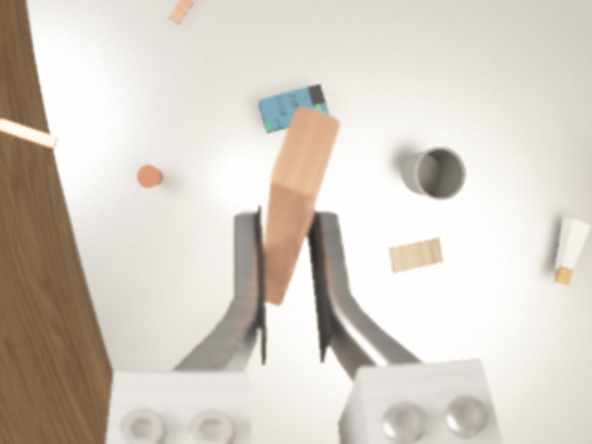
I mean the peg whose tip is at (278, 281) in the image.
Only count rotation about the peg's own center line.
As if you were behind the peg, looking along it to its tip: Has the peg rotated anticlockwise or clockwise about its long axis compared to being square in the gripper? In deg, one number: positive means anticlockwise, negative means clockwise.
-22
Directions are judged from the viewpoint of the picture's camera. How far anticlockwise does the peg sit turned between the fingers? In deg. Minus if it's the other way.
-22
